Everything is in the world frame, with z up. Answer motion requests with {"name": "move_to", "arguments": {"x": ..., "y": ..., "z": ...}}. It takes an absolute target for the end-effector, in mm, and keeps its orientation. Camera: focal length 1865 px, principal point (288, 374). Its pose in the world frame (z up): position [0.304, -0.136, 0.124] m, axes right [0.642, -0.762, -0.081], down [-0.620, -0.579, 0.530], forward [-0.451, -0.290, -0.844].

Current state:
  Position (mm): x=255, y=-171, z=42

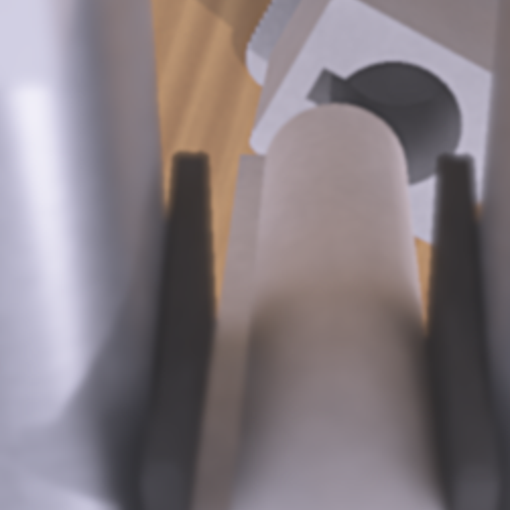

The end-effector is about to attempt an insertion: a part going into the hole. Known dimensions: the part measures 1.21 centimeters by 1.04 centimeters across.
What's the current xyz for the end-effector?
x=255, y=-171, z=42
